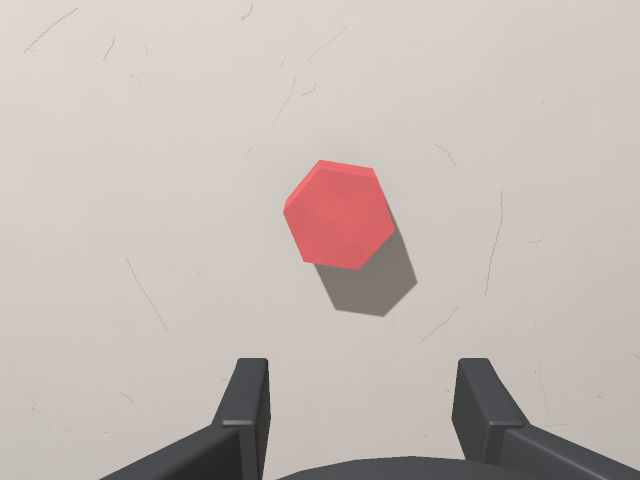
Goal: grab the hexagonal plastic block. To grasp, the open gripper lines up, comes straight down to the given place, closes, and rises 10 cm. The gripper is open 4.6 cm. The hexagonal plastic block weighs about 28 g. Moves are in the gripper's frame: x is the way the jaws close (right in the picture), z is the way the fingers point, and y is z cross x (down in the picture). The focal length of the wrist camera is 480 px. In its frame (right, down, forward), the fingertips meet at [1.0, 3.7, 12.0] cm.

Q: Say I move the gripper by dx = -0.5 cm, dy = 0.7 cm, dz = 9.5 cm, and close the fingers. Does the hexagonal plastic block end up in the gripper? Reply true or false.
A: false
